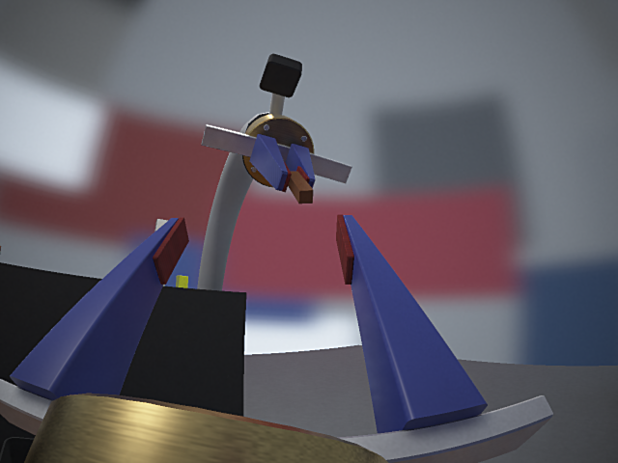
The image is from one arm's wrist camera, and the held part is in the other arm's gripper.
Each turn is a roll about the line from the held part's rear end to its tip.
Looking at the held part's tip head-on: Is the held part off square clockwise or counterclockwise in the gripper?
Counterclockwise
